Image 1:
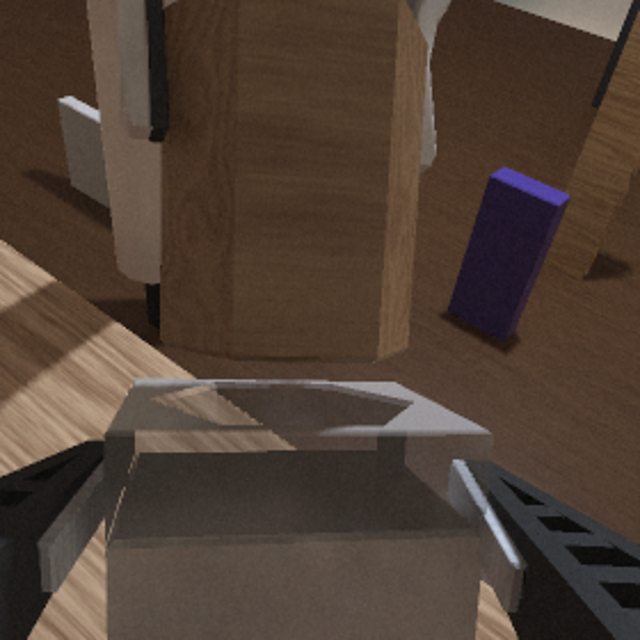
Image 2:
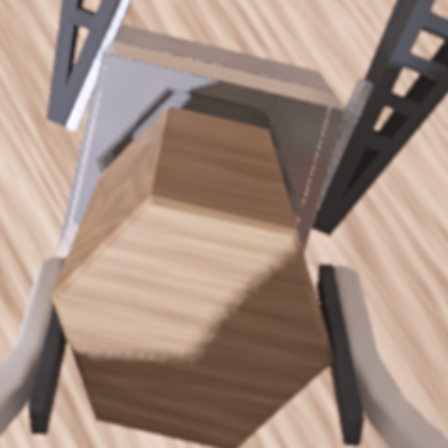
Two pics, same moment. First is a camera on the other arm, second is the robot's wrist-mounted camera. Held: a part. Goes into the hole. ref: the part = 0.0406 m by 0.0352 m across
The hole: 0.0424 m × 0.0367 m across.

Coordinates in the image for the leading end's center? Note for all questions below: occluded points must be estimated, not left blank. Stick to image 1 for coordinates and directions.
x=288, y=349
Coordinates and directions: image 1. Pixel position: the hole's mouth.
x=286, y=400
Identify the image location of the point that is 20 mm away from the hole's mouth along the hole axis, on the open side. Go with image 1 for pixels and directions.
x=291, y=277
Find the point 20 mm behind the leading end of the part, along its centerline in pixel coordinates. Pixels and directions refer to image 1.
x=293, y=223
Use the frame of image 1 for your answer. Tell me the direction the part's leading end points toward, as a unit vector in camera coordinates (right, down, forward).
[-0.05, 0.98, 0.18]
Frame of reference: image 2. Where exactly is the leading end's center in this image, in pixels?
x=197, y=198
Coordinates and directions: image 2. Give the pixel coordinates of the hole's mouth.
x=197, y=183
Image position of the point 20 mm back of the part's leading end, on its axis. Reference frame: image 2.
x=196, y=240
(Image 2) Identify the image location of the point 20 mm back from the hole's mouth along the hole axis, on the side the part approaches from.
x=196, y=222
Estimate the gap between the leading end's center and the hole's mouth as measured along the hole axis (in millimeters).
8 mm
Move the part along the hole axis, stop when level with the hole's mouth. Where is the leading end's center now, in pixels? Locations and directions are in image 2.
x=198, y=183
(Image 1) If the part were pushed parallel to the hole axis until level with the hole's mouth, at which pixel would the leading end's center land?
x=286, y=400
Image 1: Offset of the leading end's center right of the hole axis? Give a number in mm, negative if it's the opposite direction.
0
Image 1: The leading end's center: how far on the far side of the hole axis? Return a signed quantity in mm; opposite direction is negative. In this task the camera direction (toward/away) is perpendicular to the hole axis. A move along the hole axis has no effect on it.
0
